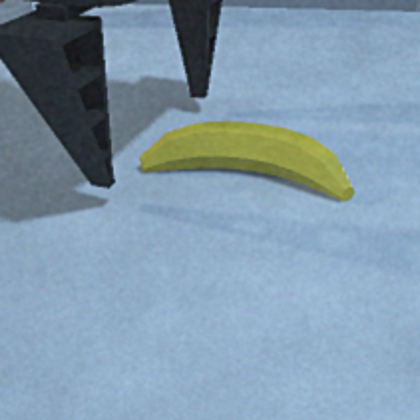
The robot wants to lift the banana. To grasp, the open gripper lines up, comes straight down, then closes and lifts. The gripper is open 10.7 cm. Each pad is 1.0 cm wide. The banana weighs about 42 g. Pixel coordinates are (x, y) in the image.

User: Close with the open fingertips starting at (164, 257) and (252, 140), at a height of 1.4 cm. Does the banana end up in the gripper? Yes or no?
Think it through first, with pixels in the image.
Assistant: Way in: a finger hits the banana at (256, 125).
Answer: No
